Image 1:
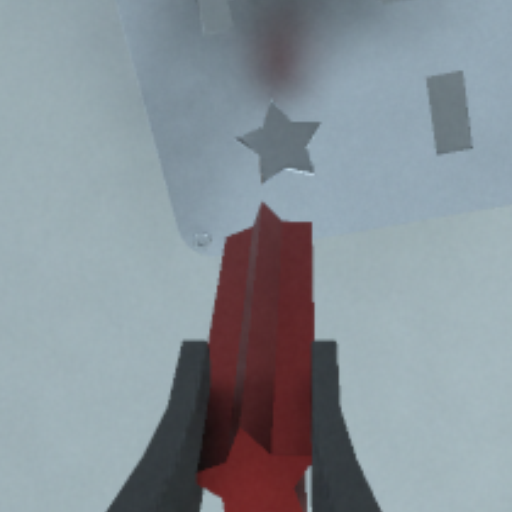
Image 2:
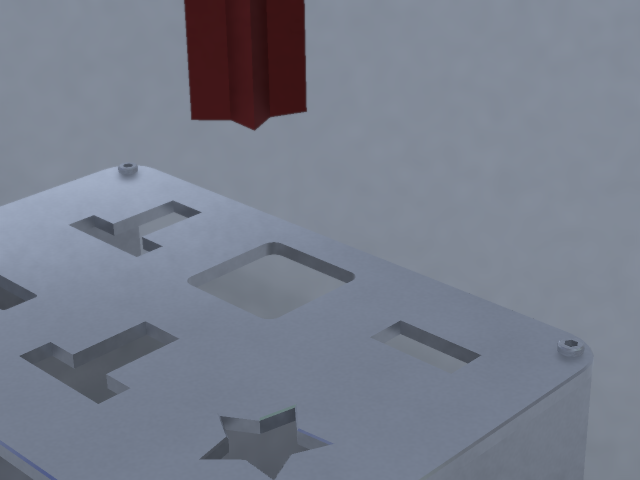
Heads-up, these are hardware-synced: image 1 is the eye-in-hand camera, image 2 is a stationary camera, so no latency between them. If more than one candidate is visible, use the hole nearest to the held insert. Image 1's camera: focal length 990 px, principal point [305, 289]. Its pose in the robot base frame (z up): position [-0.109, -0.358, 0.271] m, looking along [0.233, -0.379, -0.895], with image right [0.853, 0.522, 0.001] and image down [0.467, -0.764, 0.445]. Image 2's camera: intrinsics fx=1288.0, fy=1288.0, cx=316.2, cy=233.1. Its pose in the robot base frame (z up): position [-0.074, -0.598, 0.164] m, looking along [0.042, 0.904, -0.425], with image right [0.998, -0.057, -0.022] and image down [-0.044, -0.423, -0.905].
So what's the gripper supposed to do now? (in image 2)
It's lined up and straight, so guide it straight in.
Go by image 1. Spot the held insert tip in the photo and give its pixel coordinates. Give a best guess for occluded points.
[271, 242]
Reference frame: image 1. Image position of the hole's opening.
[281, 144]
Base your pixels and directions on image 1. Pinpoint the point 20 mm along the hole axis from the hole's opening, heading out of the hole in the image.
[279, 173]
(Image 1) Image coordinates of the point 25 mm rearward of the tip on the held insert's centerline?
[267, 305]
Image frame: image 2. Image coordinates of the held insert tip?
[247, 109]
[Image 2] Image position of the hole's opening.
[264, 439]
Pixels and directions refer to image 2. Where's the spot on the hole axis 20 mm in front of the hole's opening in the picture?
[259, 330]
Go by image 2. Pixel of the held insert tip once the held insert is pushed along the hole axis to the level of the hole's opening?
[262, 441]
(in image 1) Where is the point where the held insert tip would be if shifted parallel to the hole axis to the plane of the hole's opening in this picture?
[278, 146]
